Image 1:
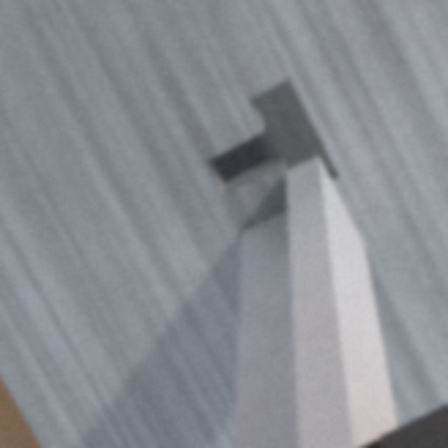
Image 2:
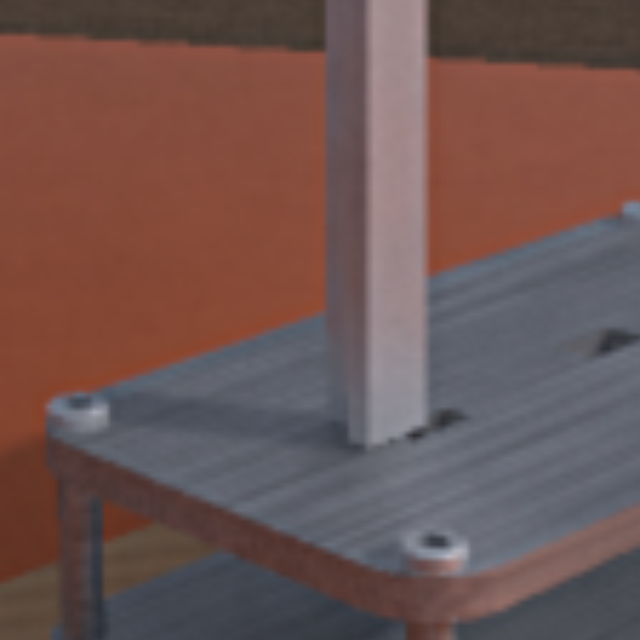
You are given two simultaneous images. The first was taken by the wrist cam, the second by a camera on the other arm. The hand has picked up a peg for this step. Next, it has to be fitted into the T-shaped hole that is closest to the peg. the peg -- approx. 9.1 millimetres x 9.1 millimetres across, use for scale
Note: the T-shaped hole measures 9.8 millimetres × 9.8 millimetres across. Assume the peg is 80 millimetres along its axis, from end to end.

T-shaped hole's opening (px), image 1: (264, 153)
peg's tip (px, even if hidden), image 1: (295, 221)
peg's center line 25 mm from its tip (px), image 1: (300, 306)
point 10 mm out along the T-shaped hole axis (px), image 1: (266, 179)
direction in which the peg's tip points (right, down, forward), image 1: [0.05, -0.31, 0.95]
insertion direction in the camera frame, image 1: [0.03, -0.30, 0.95]
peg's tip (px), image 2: (366, 430)
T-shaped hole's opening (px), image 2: (409, 416)
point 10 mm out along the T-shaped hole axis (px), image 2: (411, 331)
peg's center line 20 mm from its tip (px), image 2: (365, 255)
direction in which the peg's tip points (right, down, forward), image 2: [0.04, 0.95, 0.30]
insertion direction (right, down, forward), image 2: [0.02, 0.95, 0.31]
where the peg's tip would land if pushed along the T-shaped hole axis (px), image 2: (366, 432)
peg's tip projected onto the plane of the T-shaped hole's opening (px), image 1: (295, 221)
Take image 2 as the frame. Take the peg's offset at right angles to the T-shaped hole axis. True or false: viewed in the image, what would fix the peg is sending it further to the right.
True
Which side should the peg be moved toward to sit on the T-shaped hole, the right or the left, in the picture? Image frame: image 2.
right
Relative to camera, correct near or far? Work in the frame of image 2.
Far
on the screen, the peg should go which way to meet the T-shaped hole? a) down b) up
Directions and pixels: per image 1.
b
